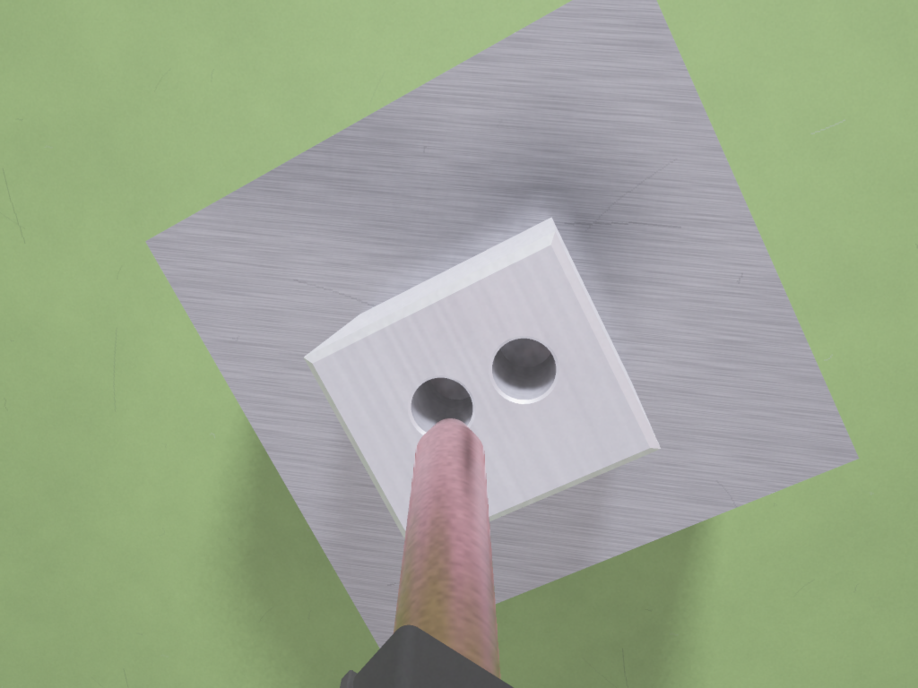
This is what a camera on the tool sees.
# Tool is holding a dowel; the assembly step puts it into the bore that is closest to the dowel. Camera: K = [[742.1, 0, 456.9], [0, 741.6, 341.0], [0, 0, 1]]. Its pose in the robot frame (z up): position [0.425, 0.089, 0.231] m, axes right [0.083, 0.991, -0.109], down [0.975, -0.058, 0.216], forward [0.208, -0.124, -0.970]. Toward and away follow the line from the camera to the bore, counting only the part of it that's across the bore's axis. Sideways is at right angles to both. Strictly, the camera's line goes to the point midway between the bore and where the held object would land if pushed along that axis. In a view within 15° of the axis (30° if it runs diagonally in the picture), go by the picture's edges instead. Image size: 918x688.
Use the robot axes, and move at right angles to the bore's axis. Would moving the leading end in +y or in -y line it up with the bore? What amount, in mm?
3 mm -y
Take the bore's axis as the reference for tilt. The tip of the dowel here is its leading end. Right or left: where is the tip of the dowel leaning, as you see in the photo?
left
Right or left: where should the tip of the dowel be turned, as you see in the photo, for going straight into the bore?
right
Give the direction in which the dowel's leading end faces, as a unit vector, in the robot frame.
[-0.11, -0.10, -0.99]
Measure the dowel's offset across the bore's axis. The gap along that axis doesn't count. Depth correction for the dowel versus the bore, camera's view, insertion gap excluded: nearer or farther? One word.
farther
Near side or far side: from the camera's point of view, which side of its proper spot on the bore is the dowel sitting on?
Near side
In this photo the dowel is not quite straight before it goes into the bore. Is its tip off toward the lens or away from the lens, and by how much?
Toward the lens, 3°
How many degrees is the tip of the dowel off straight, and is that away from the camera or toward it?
3°, toward the camera
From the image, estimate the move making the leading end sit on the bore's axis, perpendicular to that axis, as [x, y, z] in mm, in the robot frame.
[0.5, -3.1, 0.0]
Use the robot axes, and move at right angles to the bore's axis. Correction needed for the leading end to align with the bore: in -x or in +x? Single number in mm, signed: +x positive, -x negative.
1
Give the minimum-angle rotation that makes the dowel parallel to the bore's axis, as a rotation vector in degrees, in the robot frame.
[6, -6, 0]
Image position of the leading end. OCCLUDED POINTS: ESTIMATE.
(450, 437)
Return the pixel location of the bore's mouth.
(441, 408)
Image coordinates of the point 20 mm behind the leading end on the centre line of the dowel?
(448, 521)
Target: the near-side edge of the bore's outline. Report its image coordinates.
(452, 380)
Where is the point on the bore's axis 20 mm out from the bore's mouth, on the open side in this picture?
(420, 457)
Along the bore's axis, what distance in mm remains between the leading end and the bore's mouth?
15 mm
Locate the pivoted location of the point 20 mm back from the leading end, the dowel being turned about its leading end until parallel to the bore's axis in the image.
(427, 503)
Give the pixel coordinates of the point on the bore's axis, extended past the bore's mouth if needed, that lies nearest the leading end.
(426, 442)
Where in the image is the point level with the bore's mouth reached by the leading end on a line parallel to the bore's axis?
(461, 404)
